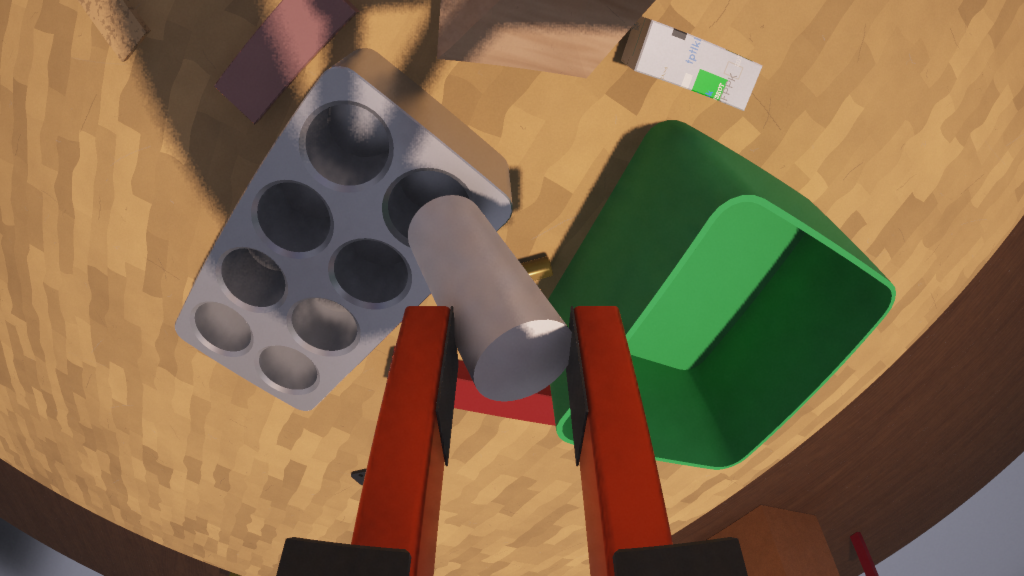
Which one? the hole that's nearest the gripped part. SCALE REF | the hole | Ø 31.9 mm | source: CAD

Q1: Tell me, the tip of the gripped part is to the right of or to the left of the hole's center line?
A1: right

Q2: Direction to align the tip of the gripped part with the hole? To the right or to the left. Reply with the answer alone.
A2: left
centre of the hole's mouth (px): [428, 211]
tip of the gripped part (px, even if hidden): [445, 229]
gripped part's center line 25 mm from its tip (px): [468, 267]

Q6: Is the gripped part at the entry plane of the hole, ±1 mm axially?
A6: no
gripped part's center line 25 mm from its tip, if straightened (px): [440, 268]
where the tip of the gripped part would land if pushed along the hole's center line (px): [447, 214]
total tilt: 20°
